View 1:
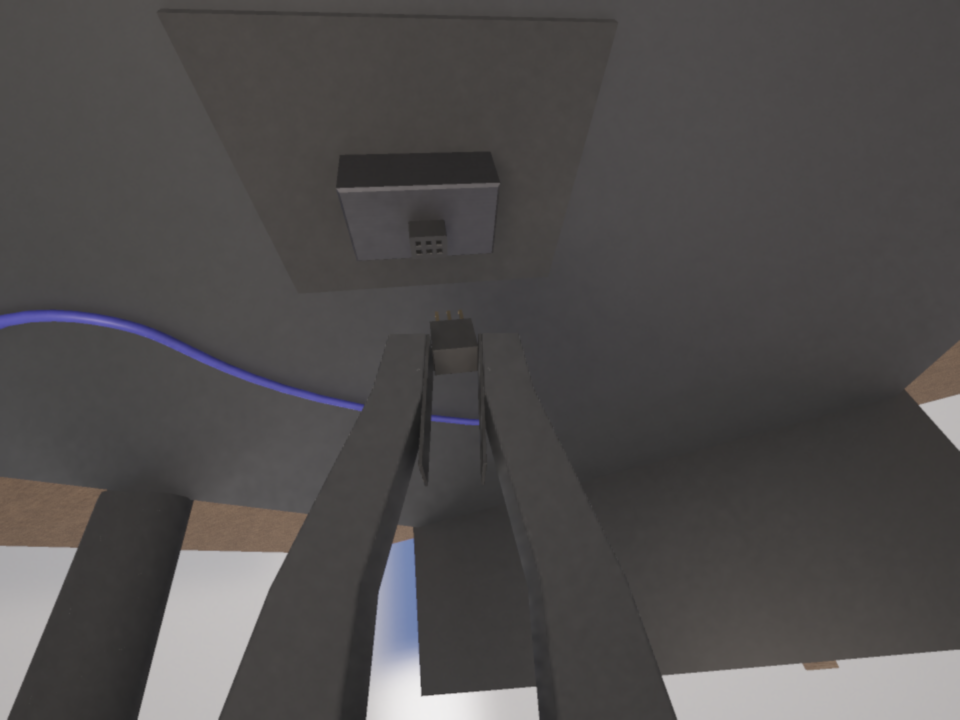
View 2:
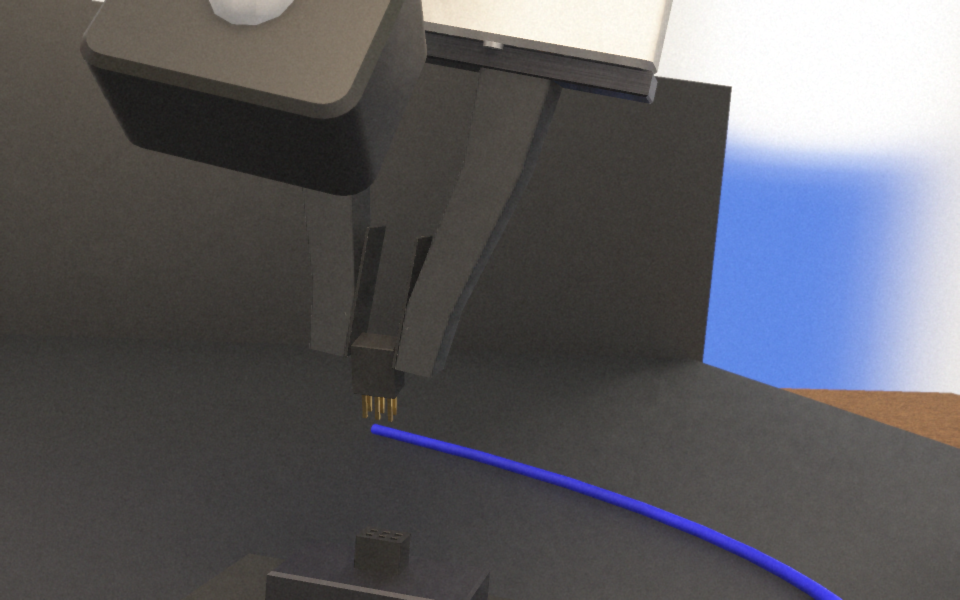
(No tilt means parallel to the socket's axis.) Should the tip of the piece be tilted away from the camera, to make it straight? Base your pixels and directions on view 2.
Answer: No

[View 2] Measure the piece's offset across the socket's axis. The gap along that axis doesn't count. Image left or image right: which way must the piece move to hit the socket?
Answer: Image right

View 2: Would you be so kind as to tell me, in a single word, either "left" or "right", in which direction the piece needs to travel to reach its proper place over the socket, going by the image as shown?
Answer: right

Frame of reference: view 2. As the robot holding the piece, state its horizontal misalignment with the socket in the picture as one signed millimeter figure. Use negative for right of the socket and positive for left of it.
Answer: +3.4 mm

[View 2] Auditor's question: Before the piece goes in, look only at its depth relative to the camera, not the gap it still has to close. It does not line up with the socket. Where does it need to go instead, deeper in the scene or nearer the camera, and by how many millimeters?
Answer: Nearer the camera, 1.2 mm

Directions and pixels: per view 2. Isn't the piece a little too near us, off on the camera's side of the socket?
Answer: No

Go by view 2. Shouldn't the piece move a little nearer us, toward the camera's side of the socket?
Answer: Yes

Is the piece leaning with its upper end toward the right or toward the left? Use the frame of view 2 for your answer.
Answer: Its upper end is leaning toward the left.

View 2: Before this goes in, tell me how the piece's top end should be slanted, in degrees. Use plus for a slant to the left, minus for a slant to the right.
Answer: -5.4°
